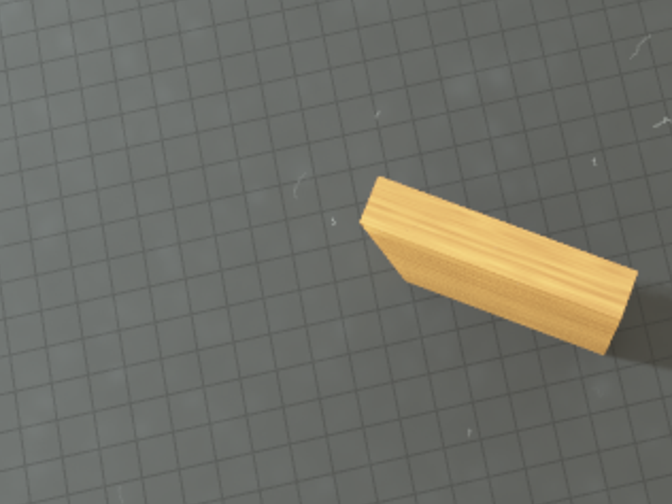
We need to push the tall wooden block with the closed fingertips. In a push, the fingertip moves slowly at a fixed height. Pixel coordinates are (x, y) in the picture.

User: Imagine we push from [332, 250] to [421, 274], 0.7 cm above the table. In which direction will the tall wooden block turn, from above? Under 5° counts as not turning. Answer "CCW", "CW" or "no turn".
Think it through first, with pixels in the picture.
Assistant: In the picture, it goes mostly right.
The center of mass is at [505, 276]. Projected to the push's height, it's at [510, 297].
The push's line passes through the center of mass.
Pushing right, through the center of mass, slides it with almost no turn.
Answer: no turn
